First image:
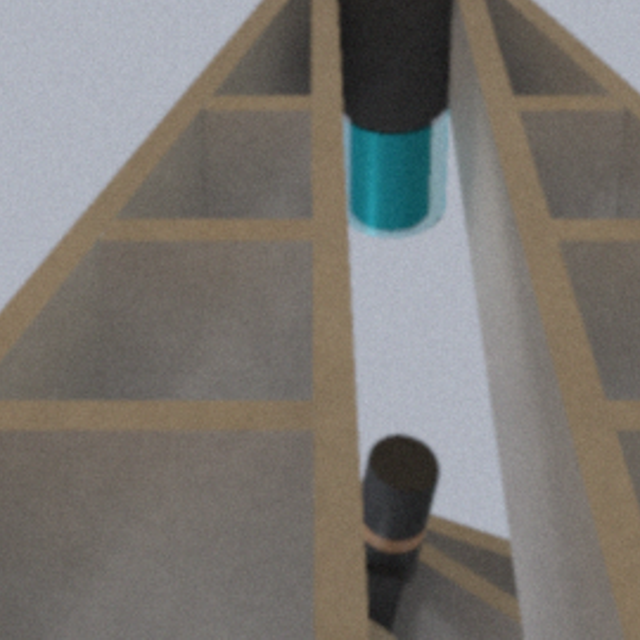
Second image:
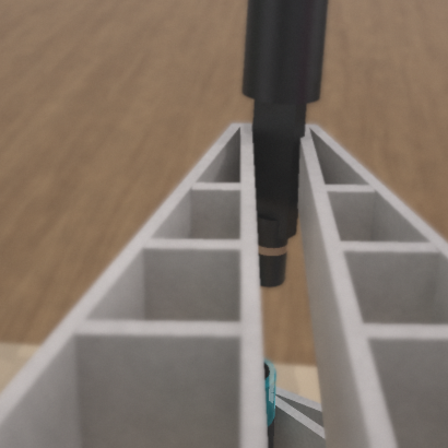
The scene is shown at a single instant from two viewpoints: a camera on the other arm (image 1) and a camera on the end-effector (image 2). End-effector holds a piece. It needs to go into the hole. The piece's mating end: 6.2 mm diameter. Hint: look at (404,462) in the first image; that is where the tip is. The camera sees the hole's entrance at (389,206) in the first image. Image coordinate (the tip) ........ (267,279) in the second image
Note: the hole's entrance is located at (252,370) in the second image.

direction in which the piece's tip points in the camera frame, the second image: [-0.06, 0.98, 0.18]
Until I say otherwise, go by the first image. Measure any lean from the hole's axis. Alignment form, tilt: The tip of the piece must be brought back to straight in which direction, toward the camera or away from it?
The tip must be brought back 3.4° away from the camera.
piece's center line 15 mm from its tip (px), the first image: (375,582)
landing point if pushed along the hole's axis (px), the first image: (410,238)
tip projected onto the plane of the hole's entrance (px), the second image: (263,386)
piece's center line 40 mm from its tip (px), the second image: (284,47)
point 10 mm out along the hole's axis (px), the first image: (387,305)
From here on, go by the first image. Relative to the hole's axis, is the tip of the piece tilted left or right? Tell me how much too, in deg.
right, 8.6°
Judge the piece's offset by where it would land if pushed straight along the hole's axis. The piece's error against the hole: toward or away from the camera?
Toward
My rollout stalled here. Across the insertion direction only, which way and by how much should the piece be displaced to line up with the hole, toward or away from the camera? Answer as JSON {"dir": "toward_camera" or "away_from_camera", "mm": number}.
{"dir": "away_from_camera", "mm": 4}
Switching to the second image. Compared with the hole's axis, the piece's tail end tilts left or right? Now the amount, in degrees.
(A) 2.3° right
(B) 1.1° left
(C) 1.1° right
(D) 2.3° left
A
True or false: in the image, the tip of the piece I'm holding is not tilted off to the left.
False
